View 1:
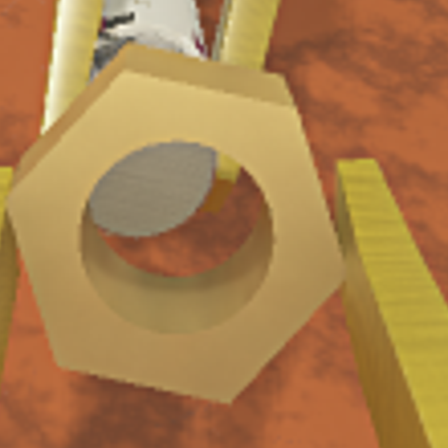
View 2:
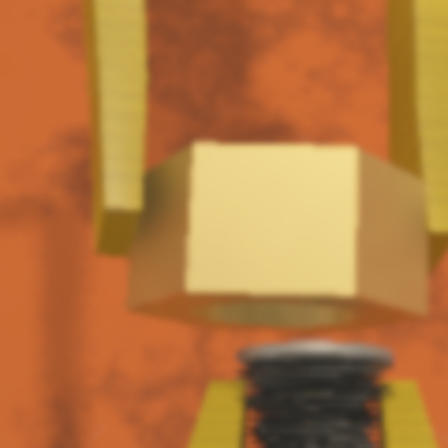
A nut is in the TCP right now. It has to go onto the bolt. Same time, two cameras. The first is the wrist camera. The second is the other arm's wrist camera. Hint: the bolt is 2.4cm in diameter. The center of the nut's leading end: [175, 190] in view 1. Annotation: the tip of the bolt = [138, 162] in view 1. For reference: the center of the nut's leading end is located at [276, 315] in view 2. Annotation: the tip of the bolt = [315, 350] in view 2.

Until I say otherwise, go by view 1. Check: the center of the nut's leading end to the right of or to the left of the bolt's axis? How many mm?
Right, 5.2 mm

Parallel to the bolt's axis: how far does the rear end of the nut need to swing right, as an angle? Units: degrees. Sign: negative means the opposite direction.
1

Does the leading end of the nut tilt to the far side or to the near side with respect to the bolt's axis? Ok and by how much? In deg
0°

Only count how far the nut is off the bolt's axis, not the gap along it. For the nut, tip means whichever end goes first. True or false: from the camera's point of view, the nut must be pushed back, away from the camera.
False
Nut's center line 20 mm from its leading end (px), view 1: [176, 236]
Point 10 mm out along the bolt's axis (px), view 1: [137, 181]
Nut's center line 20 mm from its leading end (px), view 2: [280, 182]
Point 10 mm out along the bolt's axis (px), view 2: [315, 281]
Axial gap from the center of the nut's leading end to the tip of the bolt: 5.3 mm
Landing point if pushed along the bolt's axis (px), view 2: [275, 351]
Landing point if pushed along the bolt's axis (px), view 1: [174, 180]
